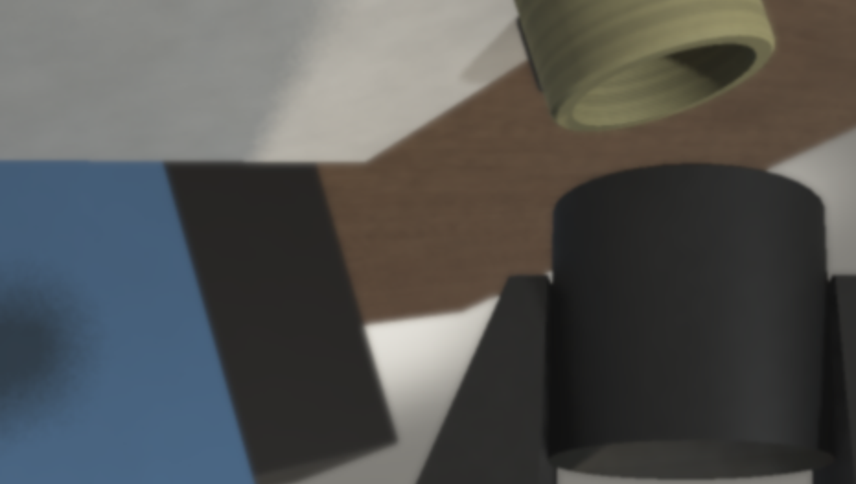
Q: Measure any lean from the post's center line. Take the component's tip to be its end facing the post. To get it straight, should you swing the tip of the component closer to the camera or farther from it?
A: closer
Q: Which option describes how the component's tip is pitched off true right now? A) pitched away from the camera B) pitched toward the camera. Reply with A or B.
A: A
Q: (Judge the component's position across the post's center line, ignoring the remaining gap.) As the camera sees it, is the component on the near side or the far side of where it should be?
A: the far side
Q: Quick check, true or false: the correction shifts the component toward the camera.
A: True
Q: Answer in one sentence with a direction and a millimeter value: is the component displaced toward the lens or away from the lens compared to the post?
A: It is displaced 11.4 mm away from the lens.
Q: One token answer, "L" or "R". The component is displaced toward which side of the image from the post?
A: L
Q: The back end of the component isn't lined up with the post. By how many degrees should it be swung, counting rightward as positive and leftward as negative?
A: +16°
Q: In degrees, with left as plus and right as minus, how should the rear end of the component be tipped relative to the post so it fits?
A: -16°
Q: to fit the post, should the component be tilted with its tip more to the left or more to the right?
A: left
